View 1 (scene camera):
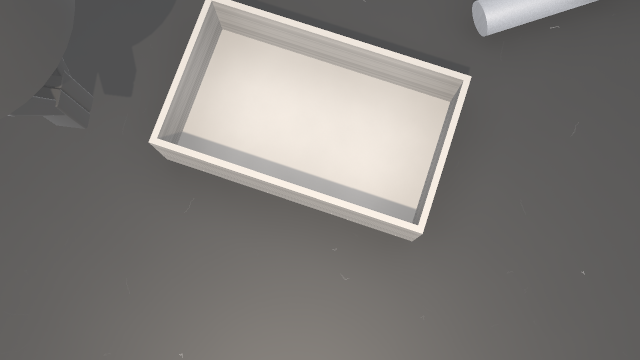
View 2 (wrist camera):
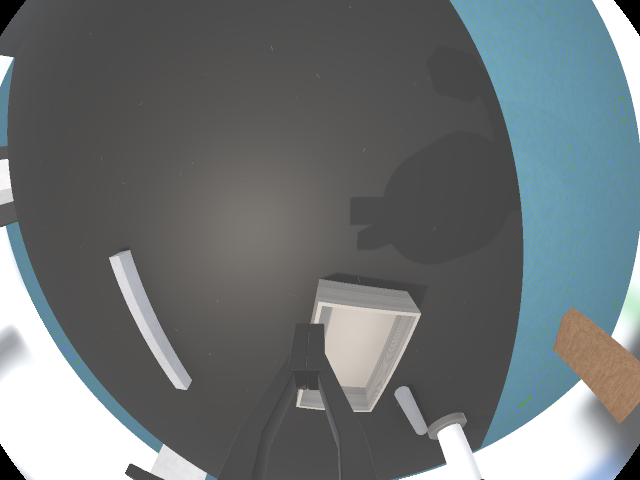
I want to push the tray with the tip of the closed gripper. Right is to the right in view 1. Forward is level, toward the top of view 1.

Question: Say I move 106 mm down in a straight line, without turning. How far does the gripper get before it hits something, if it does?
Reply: All the way
